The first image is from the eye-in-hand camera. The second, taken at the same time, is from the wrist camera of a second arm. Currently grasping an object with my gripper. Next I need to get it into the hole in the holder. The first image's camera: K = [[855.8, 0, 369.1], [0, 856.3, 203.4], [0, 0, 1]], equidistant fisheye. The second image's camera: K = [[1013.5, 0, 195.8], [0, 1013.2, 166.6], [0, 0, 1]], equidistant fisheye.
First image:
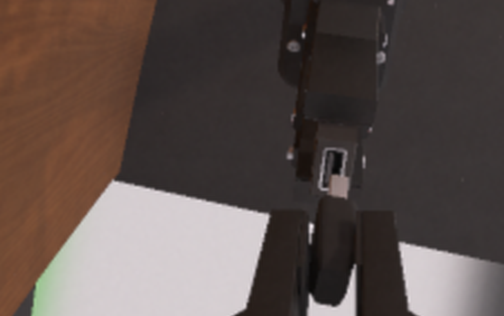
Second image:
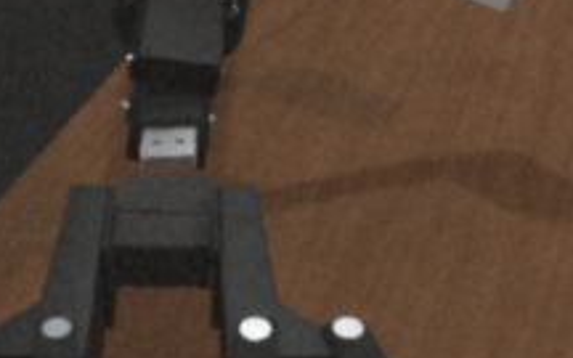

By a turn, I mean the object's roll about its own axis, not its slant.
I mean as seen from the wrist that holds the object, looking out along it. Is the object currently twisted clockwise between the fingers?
Yes
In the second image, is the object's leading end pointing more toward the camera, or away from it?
Toward
